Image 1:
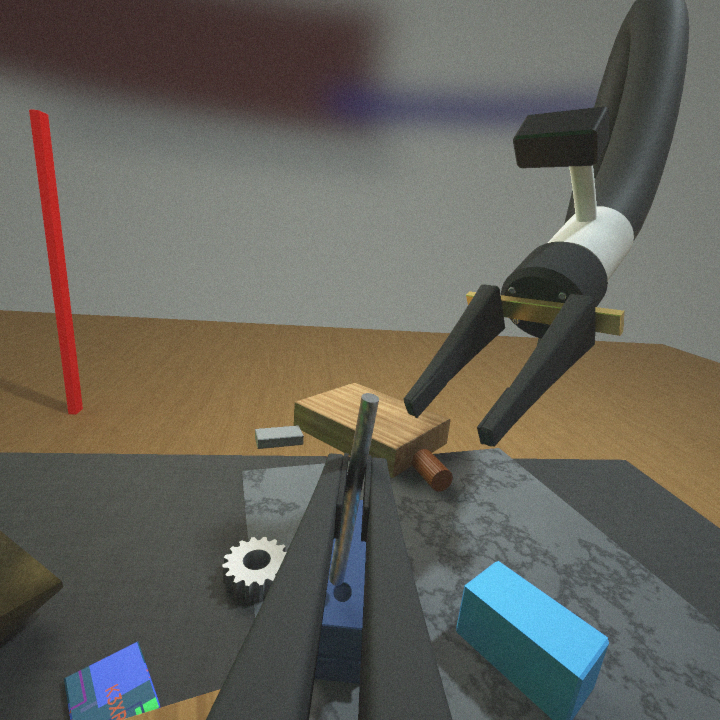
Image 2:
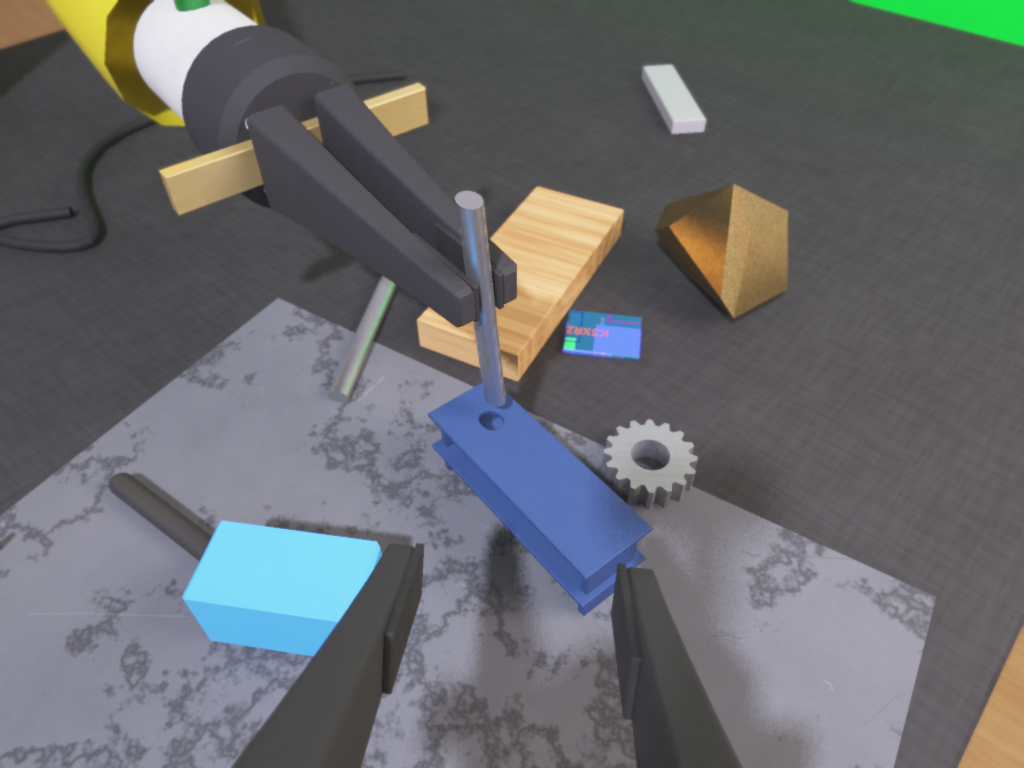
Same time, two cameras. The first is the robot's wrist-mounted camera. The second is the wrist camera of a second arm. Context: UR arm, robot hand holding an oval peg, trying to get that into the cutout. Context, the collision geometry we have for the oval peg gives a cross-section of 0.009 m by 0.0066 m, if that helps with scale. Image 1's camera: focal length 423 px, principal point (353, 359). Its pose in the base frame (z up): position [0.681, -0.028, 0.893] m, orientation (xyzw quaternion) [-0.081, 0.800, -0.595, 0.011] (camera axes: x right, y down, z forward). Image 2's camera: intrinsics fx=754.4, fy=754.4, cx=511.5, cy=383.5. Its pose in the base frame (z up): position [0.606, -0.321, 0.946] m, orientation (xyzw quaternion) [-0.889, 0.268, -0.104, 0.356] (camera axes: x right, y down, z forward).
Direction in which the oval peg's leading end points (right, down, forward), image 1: [-0.16, 0.95, 0.28]
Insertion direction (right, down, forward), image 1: [-0.08, 0.95, 0.29]
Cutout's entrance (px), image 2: (491, 420)

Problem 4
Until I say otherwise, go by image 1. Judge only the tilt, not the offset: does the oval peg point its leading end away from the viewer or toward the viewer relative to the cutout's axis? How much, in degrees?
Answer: 0°
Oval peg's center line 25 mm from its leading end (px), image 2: (488, 348)
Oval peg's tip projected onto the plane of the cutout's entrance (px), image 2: (495, 413)
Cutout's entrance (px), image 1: (342, 591)
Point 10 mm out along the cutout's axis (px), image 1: (344, 572)
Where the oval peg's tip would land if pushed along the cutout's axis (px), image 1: (335, 593)

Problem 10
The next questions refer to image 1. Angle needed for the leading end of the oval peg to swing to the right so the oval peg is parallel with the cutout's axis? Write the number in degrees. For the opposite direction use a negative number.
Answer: +5

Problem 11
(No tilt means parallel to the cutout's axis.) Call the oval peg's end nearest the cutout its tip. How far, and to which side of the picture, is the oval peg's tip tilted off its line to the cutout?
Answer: 5° to the left

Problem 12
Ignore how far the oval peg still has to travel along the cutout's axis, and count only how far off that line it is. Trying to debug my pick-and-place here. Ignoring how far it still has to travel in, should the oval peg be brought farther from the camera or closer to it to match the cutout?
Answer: Farther

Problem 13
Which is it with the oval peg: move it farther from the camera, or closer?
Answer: Move it farther from the camera, 1.3 mm.
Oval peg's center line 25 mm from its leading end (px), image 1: (346, 527)
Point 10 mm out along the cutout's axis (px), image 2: (490, 400)
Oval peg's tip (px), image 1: (336, 577)
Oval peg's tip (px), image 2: (494, 397)

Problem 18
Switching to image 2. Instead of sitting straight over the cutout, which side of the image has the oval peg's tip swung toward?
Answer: Right
